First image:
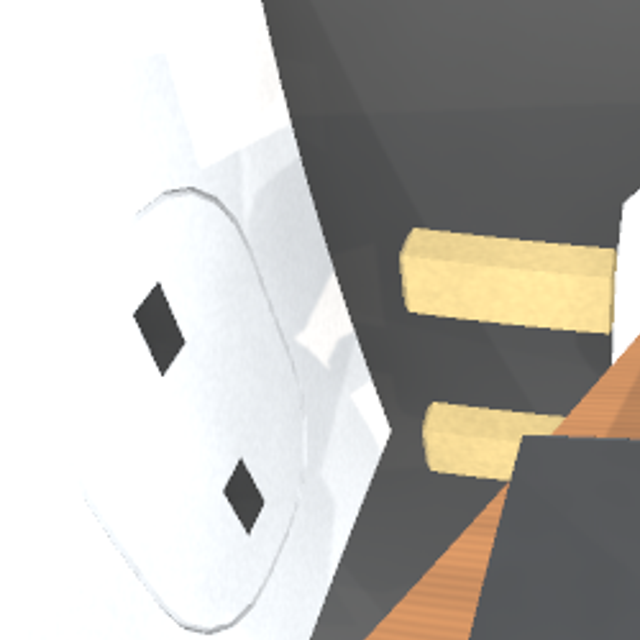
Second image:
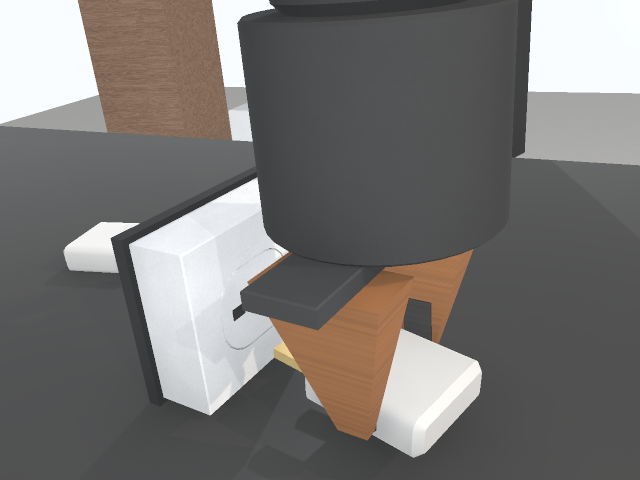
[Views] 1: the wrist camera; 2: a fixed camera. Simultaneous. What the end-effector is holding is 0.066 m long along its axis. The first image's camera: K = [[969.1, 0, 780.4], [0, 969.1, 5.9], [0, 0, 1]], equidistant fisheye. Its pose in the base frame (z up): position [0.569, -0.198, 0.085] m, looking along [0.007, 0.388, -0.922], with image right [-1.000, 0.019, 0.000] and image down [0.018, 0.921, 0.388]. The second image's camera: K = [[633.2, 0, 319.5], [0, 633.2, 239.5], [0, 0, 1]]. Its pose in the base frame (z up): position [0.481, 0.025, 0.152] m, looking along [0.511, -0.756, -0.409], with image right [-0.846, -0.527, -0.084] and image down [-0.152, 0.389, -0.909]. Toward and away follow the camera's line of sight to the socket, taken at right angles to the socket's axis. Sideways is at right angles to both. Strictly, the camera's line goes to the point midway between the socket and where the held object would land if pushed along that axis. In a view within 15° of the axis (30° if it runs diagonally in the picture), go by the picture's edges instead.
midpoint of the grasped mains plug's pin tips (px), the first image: [416, 359]
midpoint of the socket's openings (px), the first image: [203, 420]
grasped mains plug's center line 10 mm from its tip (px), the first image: [520, 372]
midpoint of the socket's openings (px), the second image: [256, 298]
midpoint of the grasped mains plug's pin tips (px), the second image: [298, 334]
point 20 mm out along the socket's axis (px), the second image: [300, 309]
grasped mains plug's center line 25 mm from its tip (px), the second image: [351, 360]
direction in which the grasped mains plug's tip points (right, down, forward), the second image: [-0.76, -0.28, 0.59]
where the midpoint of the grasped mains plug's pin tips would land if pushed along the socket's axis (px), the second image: [260, 323]
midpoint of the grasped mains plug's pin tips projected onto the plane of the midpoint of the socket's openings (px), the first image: [252, 342]
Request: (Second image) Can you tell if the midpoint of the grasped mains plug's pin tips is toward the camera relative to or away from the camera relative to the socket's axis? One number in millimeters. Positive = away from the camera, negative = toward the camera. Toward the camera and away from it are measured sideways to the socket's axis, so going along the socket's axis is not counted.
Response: 6.7
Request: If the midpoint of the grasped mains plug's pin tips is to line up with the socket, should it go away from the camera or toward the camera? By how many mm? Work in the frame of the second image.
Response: toward, 6.7 mm
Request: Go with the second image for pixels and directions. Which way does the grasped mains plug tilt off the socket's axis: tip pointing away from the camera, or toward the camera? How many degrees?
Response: away, 4°
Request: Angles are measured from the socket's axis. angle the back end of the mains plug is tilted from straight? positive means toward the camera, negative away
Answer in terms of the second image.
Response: +4°
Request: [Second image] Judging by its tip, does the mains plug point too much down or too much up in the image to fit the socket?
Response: up
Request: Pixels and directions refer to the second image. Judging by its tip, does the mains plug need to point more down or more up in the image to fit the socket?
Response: down
